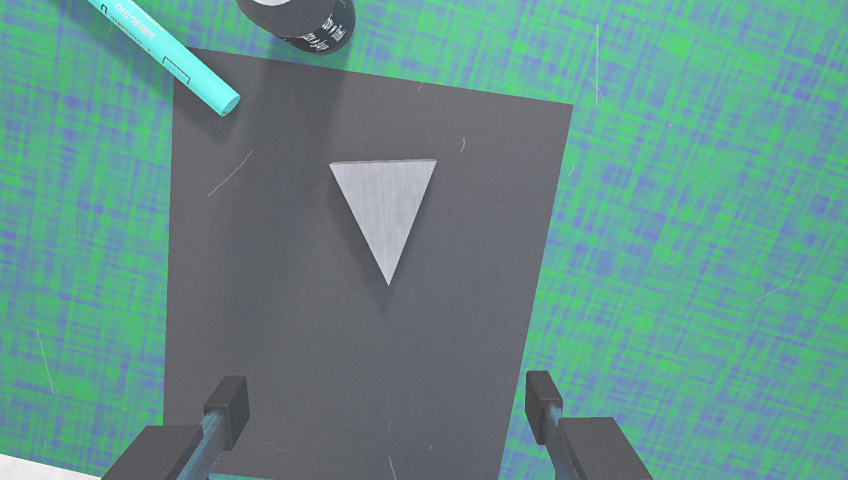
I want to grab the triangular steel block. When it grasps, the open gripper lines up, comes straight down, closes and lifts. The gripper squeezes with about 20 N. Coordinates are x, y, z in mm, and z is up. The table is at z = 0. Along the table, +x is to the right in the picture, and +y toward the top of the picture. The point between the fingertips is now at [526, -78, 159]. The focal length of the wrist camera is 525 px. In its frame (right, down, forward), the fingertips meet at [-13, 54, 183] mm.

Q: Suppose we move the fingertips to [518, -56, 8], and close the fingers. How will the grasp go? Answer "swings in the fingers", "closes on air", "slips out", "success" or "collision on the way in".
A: success

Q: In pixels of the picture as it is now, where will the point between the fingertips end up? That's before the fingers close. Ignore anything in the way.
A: [386, 235]

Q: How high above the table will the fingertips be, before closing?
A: 8 mm

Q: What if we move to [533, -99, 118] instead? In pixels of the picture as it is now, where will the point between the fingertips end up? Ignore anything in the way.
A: [409, 389]

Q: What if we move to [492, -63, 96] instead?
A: [318, 295]

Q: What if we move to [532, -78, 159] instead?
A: [406, 394]

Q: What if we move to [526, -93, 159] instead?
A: [388, 433]

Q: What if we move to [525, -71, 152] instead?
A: [386, 368]

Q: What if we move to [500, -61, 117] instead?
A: [330, 306]

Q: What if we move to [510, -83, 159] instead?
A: [341, 407]

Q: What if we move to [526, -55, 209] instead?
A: [376, 417]
